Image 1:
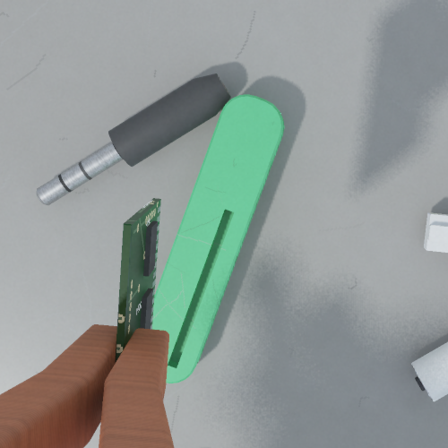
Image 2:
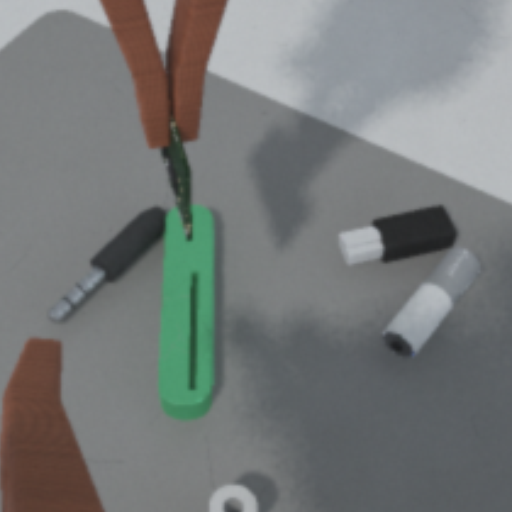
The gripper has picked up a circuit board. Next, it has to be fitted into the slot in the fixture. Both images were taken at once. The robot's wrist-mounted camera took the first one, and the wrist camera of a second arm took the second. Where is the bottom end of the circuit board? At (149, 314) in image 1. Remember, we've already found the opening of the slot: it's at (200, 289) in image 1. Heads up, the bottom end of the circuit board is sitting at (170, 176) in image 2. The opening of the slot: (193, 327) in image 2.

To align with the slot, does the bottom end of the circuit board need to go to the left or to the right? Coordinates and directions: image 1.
Right

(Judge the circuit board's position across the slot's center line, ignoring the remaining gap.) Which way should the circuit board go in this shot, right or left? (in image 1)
It should go right.

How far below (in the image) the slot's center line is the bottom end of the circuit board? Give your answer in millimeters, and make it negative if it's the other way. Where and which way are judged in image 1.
-7.9

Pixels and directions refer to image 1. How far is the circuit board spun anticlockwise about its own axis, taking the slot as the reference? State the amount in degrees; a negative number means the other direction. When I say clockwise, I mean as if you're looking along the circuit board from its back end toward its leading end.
15

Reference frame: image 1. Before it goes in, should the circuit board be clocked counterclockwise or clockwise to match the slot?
clockwise

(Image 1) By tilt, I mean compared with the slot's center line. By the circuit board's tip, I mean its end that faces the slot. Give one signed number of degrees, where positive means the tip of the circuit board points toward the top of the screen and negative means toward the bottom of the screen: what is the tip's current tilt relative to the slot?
4

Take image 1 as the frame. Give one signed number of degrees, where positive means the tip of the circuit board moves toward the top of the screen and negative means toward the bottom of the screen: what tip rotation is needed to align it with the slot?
-4
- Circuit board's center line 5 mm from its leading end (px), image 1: (145, 321)
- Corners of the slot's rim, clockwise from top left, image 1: (224, 208), (234, 212), (176, 368), (167, 365)
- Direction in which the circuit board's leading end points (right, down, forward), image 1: [-0.03, -0.18, 0.98]
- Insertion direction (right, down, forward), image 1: [-0.01, -0.11, 0.99]
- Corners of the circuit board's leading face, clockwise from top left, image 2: (150, 118), (155, 118), (191, 239), (186, 240)
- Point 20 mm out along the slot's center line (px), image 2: (191, 298)
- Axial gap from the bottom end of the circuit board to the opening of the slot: 79.6 mm
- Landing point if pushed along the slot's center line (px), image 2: (184, 312)
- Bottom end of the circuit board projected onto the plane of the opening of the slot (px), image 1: (196, 264)
